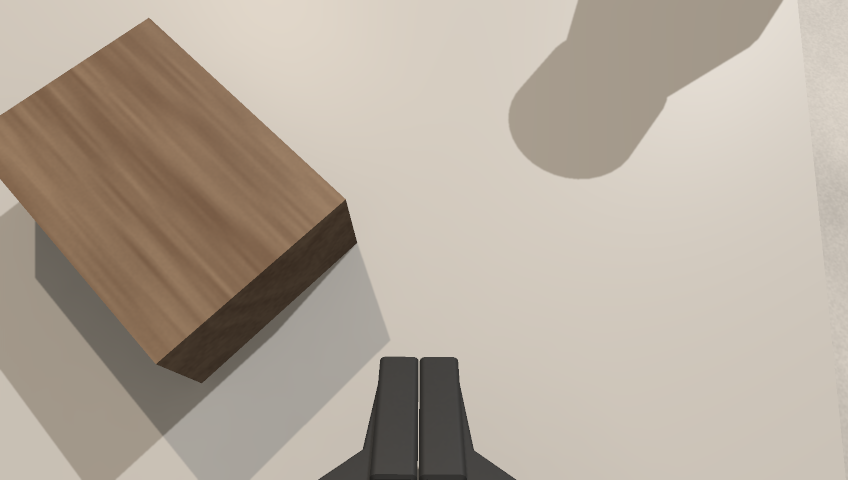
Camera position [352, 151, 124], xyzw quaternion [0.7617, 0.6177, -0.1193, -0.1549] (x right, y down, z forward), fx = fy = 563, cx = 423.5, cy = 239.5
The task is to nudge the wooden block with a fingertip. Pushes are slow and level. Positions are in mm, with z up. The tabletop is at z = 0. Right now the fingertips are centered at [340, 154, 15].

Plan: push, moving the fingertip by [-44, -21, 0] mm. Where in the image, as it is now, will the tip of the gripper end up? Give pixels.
[280, 212]

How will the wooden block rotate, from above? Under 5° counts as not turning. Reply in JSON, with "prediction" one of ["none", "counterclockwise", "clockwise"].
{"prediction": "counterclockwise"}

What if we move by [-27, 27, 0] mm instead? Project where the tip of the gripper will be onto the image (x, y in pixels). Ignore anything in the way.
[516, 243]

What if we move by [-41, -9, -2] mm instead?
[340, 217]

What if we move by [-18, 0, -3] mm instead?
[400, 311]
